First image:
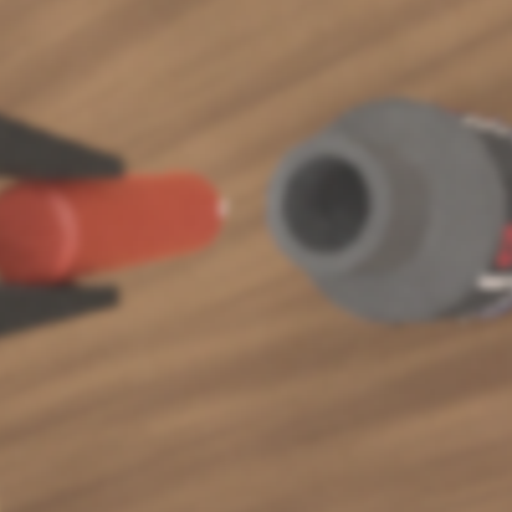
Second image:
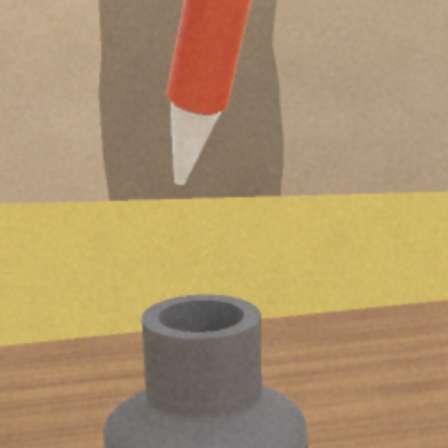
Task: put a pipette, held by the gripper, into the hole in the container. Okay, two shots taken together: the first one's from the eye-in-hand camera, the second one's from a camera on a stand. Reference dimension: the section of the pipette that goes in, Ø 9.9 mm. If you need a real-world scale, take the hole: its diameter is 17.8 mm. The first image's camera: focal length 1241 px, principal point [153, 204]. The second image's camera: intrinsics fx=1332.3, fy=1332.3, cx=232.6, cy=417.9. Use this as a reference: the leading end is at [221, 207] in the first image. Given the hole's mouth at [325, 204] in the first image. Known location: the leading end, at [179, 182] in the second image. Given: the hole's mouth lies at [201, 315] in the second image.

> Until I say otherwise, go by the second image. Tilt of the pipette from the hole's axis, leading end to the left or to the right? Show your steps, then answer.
Leading end at [179, 182]
30 mm back along its center line: [210, 34]
If it were straight, that would be at [172, 25]
The difference has a component of 37.4 px to the right
At about 5.4 px/mm, that's 37.4 / 5.4 = 6.9 mm
Its back end leans asin(6.9 / 30) = 13° that way, so its leading end points to the left
Answer: Left

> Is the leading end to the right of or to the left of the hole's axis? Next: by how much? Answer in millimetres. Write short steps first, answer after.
Leading end at [179, 182], hole at [201, 315]
Gap along the axis ≈ 28.6 mm
Pushed straight in, it lands at [184, 318]
Its miss has a component of 16.4 px to the left
Scale that way ≈ 4.85 px/mm
Offset = 16.4 / 4.85 = 3.4 mm
Answer: 3.4 mm left

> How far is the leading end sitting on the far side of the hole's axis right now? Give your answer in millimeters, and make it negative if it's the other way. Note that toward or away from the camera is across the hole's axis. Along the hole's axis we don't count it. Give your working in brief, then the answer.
The second image: leading end at [179, 182], hole at [201, 315]
The first image: leading end at [221, 207], hole at [325, 204]
Let g be the gap along the axis, d the offset away from the second image's camera, and s the offset to the right in the second image
s ≈ -3.4 mm
In the second image it looks 26.1 mm out along the axis: 0.93 g + 0.37 d = 26.1
In the first image it looks 2.0 mm across the axis (down is positive): -0.96 d - 0.29 s = 2.0
Solving: g = 28.5 mm, d = -1.1 mm
Answer: -1.1

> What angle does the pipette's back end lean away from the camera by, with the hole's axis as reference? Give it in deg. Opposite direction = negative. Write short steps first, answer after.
If it were straight, the pipette would be seen about 74° from end-on
It's seen about 66° from end-on
Its back end leans 74 - 66 = 8° nearer to the camera, so its leading end points further from the camera
Answer: -8

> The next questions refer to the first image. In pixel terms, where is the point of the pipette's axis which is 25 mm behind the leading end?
[166, 215]

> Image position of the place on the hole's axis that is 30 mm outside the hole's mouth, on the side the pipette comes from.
[233, 195]

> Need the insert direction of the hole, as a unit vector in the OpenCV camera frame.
[0.59, 0.04, 0.81]

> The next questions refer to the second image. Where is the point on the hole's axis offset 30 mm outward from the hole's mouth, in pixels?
[196, 173]

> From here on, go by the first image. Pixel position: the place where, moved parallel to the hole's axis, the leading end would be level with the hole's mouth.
[309, 214]
